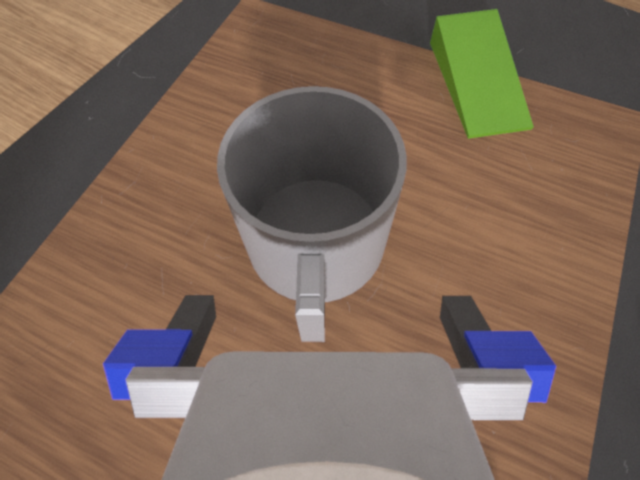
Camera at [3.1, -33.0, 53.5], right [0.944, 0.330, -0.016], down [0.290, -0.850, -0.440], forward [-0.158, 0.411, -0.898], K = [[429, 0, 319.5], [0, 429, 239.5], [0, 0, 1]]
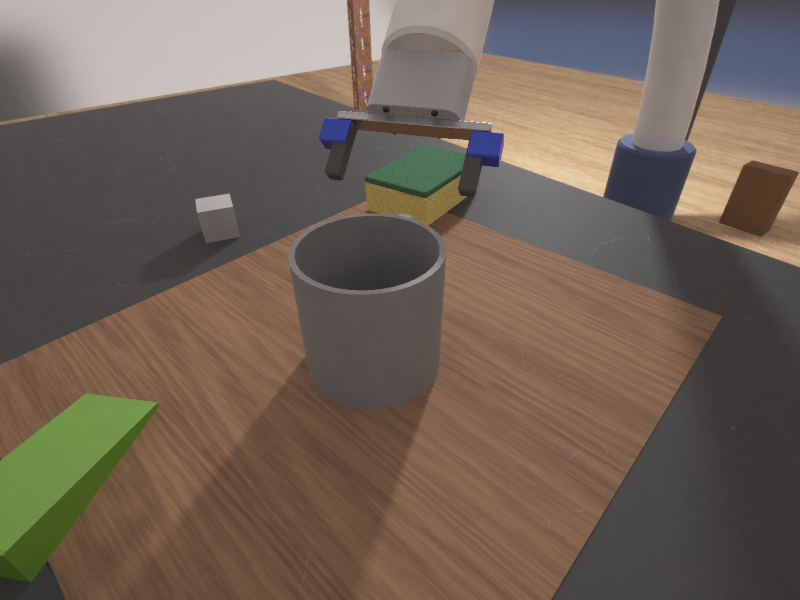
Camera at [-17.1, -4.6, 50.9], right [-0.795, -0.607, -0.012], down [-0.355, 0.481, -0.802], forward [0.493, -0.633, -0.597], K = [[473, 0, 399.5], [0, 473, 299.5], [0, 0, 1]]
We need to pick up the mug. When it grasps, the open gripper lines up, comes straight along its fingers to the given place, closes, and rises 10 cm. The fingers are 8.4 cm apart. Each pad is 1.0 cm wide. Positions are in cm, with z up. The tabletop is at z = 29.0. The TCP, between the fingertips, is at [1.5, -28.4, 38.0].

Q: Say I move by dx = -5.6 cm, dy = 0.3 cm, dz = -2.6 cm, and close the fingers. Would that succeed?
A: No.

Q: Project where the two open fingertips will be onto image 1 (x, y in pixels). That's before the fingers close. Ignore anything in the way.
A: [120, 277] and [305, 277]
